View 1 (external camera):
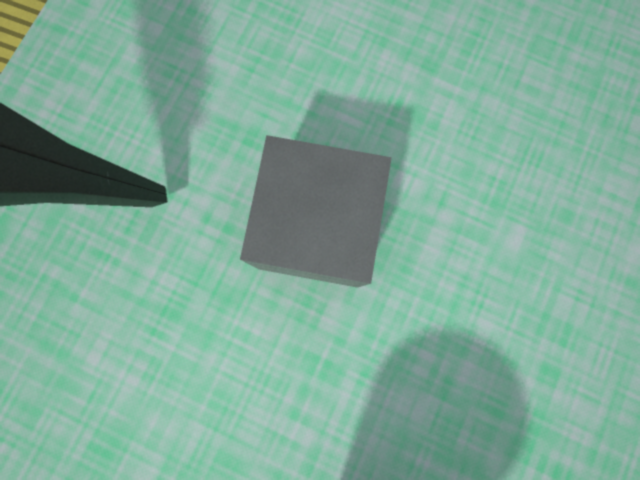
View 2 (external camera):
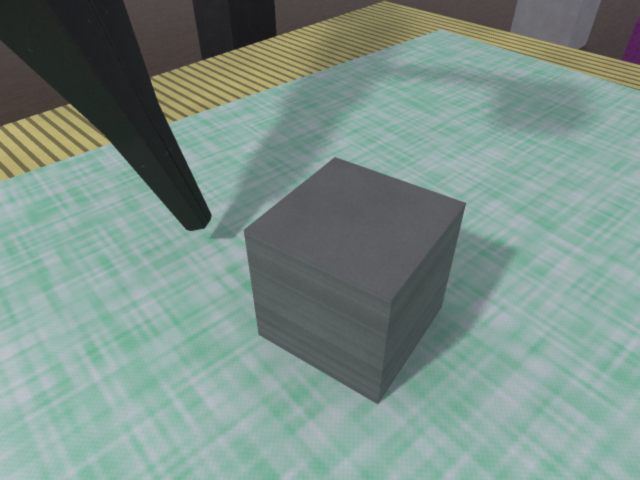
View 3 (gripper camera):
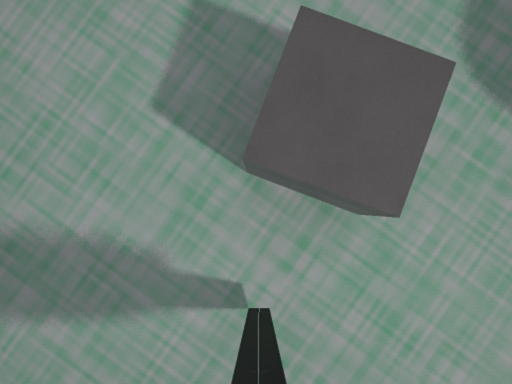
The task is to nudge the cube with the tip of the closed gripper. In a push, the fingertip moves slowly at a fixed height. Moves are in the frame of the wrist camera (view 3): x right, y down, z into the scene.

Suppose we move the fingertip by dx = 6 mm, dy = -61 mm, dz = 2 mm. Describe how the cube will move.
It slides, and turns clockwise by about 15° (seen from above).

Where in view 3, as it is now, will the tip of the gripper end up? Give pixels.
[274, 163]

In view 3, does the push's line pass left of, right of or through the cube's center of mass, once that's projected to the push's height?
Left of it
